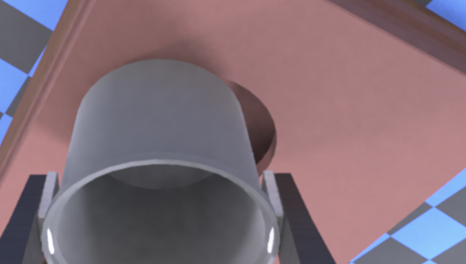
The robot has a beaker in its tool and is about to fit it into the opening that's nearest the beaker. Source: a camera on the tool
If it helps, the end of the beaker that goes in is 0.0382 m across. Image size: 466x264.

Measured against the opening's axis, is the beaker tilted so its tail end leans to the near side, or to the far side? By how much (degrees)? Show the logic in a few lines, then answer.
Leading end at [160, 129]
30 mm back along its center line: [160, 227]
If it were straight, that would be at [151, 230]
The difference has a component of 3.7 px to the near side
At about 3.27 px/mm, that's 3.7 / 3.27 = 1.1 mm
Its tail end leans asin(1.1 / 30) = 2° that way, so its leading end points to the far side
Answer: 2 degrees to the near side

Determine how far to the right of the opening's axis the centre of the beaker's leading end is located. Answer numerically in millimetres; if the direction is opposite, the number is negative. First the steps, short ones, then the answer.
Leading end at [160, 129], opening at [188, 143]
Gap along the axis ≈ 1.5 mm
Pushed straight in, it lands at [160, 125]
Its miss has a component of 28.7 px left
Scale that way ≈ 4.29 px/mm
Offset = 28.7 / 4.29 = 6.7 mm
Answer: -6.7

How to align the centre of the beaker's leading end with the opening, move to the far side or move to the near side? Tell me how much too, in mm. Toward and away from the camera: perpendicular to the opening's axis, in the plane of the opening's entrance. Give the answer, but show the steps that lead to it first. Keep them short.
Leading end at [160, 129], opening at [188, 143]
Gap along the axis ≈ 1.5 mm
Pushed straight in, it lands at [160, 125]
Its miss has a component of 16.2 px to the near side
Scale that way ≈ 3.2 px/mm
Offset = 16.2 / 3.2 = 5.1 mm
Answer: 5.1 mm to the far side

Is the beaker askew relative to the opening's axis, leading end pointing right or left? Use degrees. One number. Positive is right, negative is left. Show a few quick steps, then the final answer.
Leading end at [160, 129]
30 mm back along its center line: [160, 227]
If it were straight, that would be at [151, 230]
The difference has a component of 9.2 px right
At about 5.08 px/mm, that's 9.2 / 5.08 = 1.8 mm
Its tail end leans asin(1.8 / 30) = 3° that way, so its leading end points left
Answer: -3

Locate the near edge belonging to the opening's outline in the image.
[194, 72]

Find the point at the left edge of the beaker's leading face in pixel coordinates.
[76, 127]

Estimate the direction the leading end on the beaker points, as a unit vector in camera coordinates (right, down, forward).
[-0.01, -0.69, 0.72]
